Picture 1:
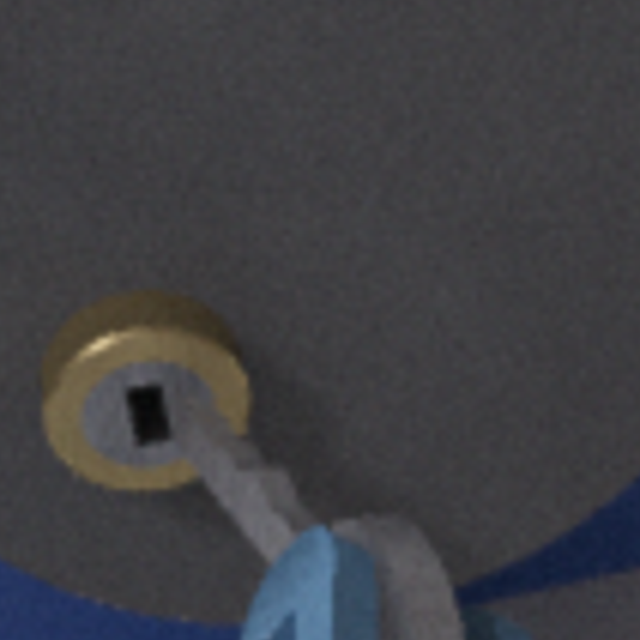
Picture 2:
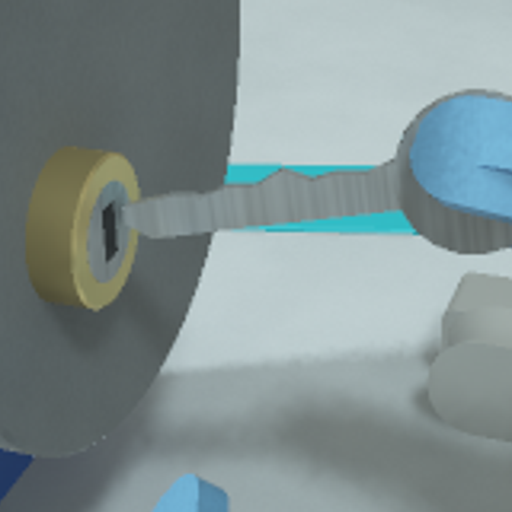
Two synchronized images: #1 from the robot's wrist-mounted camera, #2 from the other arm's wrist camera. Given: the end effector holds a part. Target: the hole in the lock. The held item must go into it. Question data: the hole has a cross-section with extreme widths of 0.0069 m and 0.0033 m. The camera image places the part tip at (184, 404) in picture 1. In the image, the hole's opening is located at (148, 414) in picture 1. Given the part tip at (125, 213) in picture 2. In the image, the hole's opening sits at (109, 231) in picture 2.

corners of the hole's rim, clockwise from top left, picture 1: (123, 389), (160, 381), (173, 439), (137, 447)
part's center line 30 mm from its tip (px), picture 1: (322, 568)
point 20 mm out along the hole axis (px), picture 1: (176, 563)
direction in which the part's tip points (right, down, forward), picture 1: [-0.39, -0.39, 0.83]
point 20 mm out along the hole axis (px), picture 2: (270, 255)
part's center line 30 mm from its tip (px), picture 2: (377, 183)
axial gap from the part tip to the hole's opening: 0.6 mm
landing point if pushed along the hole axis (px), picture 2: (120, 212)
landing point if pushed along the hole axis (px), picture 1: (183, 400)

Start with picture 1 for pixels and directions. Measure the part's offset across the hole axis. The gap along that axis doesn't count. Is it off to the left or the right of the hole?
right

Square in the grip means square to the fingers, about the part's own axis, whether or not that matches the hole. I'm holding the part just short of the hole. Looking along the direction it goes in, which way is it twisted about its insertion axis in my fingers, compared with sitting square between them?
Counterclockwise

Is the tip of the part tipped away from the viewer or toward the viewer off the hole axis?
away

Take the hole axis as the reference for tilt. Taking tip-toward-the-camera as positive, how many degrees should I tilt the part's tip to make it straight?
8 degrees

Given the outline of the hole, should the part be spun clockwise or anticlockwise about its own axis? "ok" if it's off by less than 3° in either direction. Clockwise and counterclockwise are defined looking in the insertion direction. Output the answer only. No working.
anticlockwise

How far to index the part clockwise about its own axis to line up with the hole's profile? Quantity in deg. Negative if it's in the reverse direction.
-15

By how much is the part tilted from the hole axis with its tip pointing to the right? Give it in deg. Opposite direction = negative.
-15

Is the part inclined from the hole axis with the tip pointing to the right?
no
